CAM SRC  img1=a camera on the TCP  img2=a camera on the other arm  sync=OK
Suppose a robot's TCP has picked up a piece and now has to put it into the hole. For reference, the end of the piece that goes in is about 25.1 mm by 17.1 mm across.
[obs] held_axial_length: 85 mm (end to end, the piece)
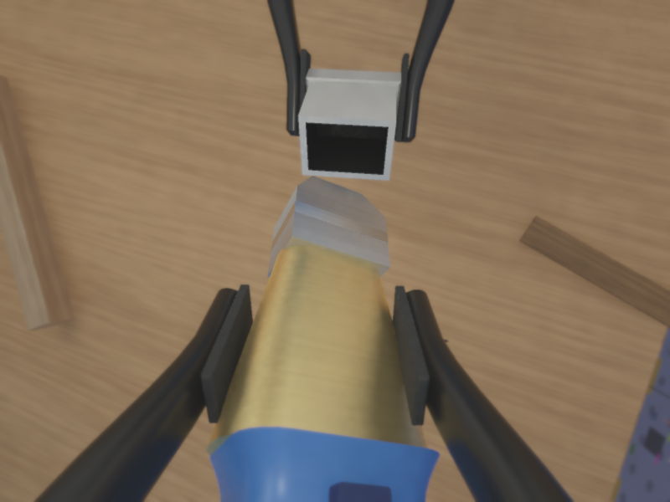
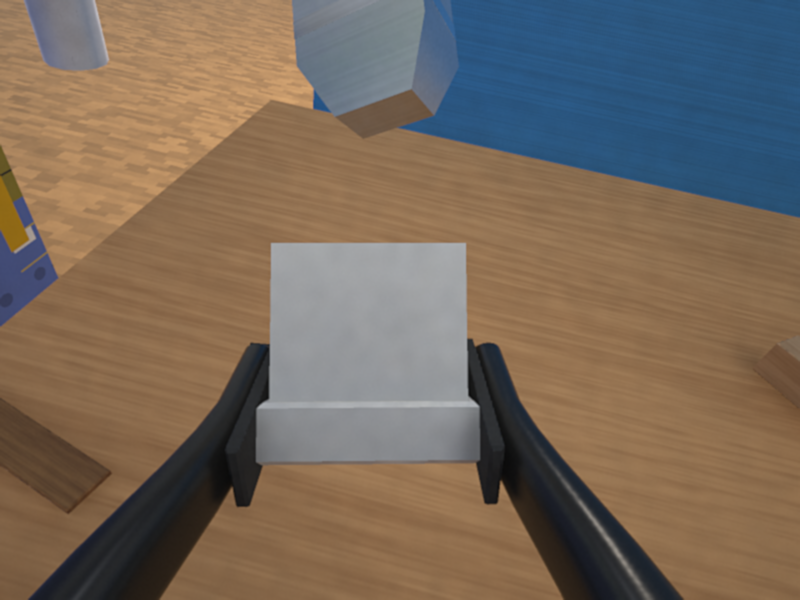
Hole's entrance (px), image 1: (346, 149)
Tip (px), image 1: (329, 197)
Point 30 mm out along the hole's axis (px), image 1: (336, 207)
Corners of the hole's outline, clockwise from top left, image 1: (305, 122), (388, 126), (383, 175), (308, 170)
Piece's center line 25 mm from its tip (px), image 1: (327, 267)
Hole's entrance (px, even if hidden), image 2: (371, 253)
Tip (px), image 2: (385, 116)
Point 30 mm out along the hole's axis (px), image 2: (371, 90)
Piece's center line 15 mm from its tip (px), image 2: (377, 41)
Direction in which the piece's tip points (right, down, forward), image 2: [0.10, 0.98, -0.15]
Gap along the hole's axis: 25.3 mm
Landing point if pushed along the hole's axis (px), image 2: (385, 253)
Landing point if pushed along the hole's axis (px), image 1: (338, 149)
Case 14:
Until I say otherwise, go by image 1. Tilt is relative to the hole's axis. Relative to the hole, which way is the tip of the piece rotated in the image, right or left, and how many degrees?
Left, 6 degrees
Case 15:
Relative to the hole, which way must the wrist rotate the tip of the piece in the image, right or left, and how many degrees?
Right, 6 degrees
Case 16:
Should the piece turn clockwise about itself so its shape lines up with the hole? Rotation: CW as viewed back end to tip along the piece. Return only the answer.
No
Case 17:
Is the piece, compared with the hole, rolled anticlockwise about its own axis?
No
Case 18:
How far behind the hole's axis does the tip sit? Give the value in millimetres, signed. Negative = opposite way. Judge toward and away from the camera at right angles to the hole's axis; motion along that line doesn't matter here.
0.4
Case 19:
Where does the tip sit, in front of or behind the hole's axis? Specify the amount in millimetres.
0.4 mm behind
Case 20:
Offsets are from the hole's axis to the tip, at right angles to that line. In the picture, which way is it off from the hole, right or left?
left
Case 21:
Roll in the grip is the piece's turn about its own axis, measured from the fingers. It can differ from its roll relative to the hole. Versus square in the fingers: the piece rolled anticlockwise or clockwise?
Clockwise
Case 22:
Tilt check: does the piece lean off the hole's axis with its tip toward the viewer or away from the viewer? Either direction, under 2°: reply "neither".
Toward
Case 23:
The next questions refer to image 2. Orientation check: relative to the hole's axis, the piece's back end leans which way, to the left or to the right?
Left
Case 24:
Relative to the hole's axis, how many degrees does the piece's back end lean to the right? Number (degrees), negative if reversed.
-5
